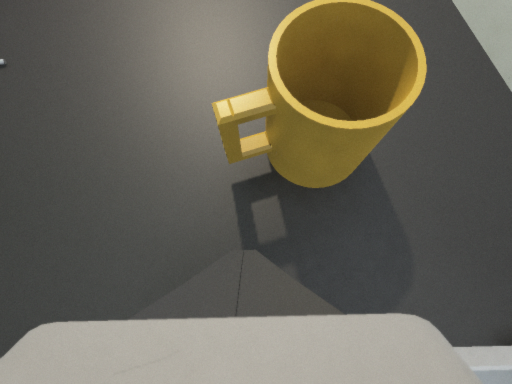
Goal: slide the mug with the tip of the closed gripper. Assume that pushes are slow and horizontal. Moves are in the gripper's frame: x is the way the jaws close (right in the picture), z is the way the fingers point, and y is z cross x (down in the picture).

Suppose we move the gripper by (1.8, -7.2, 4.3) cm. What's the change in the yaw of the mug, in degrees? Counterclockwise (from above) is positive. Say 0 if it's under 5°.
-21

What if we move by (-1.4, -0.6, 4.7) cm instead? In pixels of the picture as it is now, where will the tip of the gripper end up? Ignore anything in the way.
(219, 206)

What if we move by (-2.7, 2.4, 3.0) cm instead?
(195, 274)
